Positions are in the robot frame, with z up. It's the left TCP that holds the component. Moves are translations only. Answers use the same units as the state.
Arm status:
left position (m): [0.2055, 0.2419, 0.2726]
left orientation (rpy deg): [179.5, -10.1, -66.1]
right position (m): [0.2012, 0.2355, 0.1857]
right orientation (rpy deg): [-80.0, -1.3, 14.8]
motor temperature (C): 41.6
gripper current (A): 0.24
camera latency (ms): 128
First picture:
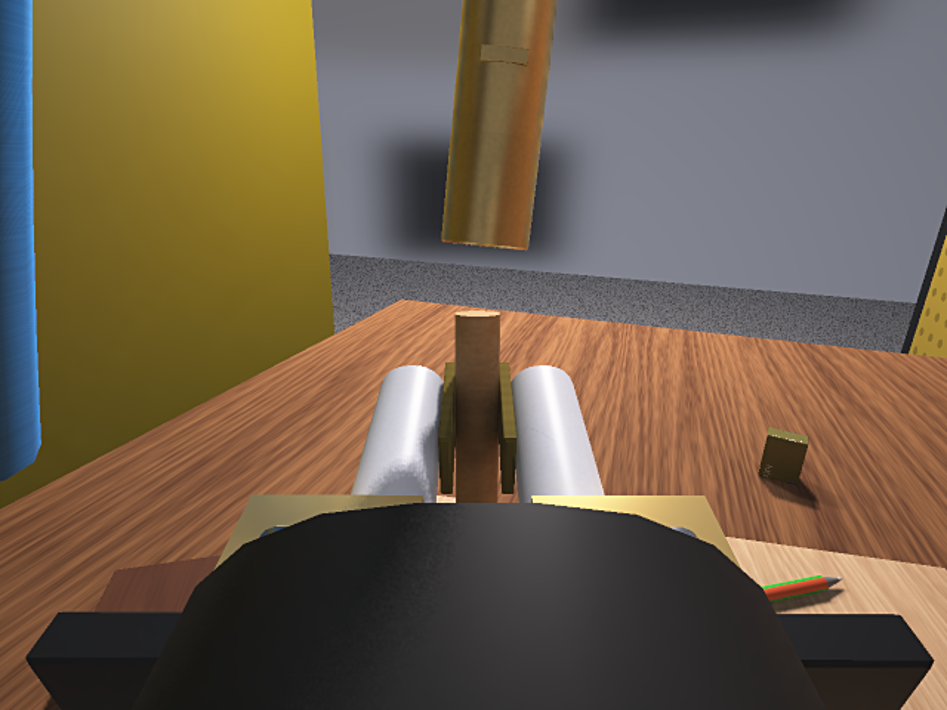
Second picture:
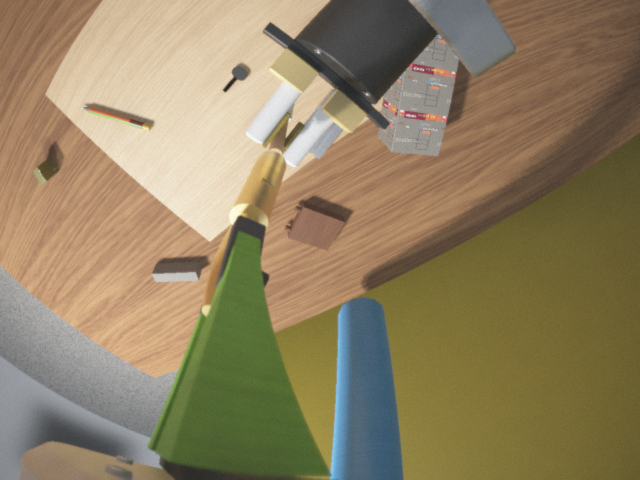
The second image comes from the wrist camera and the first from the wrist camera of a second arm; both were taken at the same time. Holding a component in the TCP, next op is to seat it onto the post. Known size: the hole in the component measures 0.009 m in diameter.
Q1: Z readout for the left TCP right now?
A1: 0.2726 m
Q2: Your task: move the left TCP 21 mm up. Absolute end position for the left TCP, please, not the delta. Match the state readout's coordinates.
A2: [0.2055, 0.2419, 0.2936]
